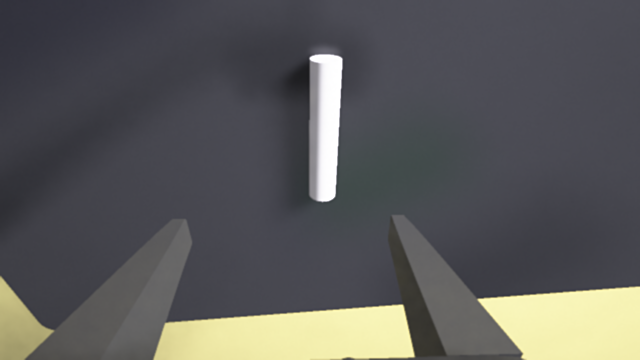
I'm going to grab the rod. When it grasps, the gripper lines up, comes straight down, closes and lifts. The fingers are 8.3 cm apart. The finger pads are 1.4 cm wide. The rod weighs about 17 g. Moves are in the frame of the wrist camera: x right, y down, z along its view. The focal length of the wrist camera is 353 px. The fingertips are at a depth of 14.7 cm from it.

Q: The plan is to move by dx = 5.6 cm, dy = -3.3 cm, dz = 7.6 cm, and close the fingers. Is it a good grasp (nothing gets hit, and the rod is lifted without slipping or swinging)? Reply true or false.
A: false

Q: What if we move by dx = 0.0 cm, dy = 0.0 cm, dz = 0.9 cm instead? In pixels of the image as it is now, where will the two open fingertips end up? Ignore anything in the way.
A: (196, 227) and (385, 224)

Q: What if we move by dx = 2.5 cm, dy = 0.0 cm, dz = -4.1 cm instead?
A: (222, 250) and (499, 244)
